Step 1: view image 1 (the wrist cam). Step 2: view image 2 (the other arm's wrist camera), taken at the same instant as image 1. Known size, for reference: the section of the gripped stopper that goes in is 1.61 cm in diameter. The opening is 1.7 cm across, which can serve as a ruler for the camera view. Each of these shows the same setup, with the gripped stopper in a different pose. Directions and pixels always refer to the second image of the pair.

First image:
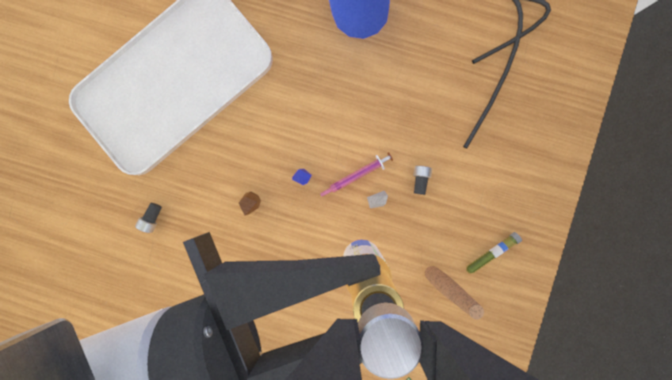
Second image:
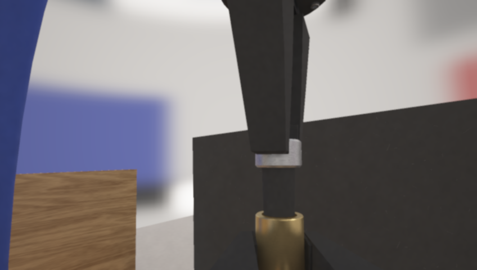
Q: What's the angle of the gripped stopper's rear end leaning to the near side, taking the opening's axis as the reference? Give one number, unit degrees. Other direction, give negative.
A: 0

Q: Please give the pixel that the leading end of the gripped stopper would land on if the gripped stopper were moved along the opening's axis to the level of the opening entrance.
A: (279, 214)

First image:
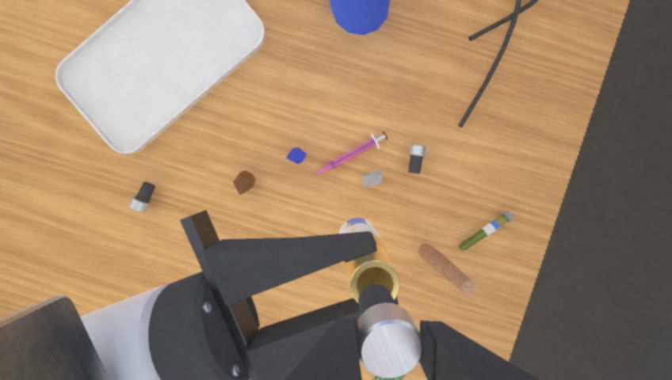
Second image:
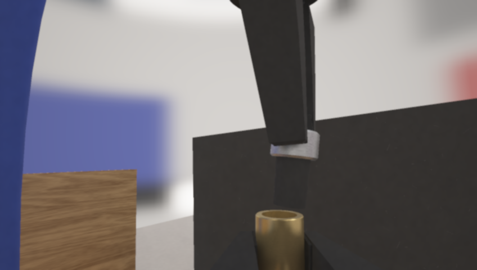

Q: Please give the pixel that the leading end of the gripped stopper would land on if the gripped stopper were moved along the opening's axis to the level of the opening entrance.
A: (289, 215)

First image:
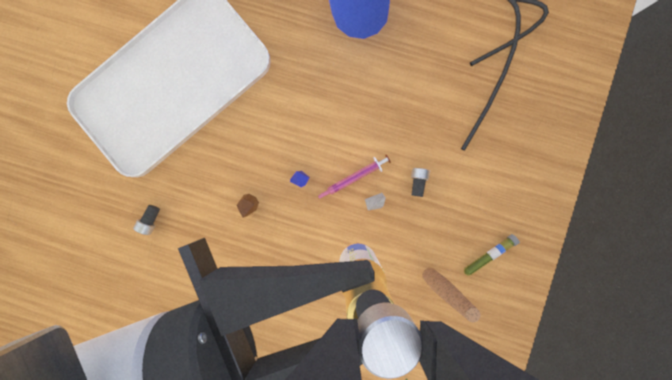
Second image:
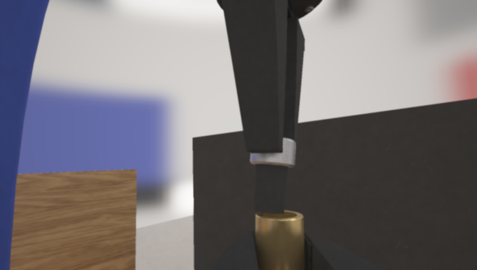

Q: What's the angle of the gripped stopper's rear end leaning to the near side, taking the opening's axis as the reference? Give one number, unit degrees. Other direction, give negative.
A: -4

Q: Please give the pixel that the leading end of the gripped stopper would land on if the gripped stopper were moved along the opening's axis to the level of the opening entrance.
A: (268, 213)

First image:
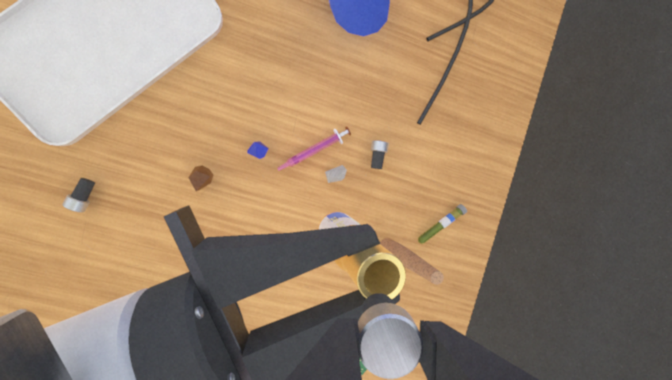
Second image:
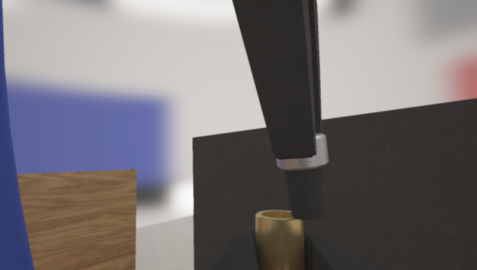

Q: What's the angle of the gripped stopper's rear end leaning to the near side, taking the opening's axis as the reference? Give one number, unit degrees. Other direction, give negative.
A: 10

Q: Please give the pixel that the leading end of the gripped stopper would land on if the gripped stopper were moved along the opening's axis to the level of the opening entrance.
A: (308, 217)

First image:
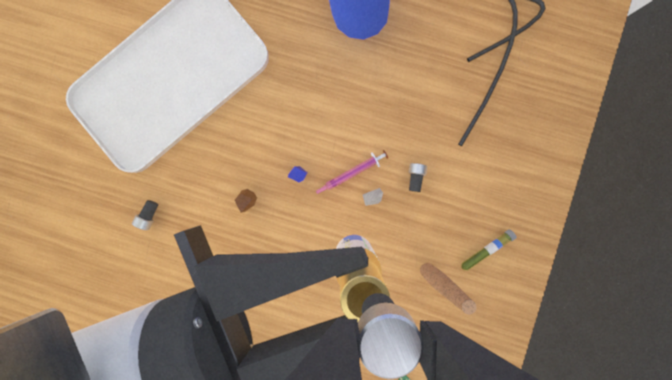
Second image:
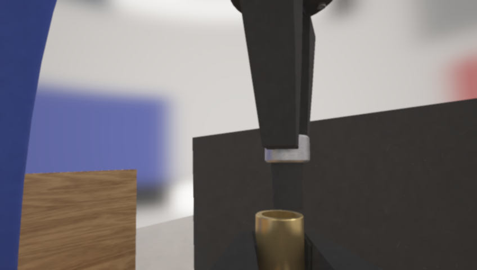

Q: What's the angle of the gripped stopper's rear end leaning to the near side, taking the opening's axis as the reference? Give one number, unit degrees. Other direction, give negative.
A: 0

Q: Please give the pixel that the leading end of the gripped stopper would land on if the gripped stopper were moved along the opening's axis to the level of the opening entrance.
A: (288, 212)
